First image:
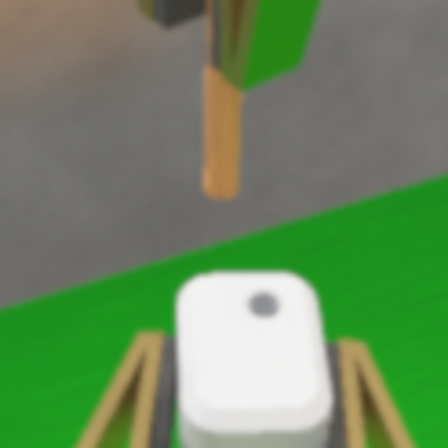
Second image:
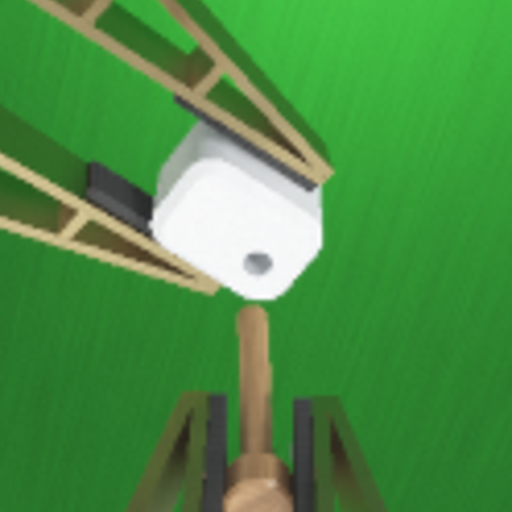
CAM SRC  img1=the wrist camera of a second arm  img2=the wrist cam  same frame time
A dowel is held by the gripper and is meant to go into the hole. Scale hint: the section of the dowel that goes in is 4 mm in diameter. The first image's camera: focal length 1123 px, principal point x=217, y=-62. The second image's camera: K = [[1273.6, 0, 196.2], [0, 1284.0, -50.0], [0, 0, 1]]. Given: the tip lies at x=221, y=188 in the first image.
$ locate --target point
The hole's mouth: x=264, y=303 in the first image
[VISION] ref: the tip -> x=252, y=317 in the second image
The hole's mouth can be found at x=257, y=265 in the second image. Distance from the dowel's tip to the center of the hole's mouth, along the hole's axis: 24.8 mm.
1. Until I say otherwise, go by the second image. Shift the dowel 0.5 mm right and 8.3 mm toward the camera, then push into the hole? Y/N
No. That move goes the wrong way. Tilt the dowel's back end 2 degrees left, pivoting on its tip. Move the dowel 0.5 mm right and 8.3 mm away from the camera. Then slide it straight in.
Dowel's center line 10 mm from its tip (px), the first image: x=223, y=119
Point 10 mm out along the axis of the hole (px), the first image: x=267, y=248
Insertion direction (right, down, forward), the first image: [-0.02, 0.87, 0.48]
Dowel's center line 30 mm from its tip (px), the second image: x=258, y=481
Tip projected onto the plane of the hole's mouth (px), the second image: x=255, y=219
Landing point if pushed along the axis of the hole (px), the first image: x=217, y=334
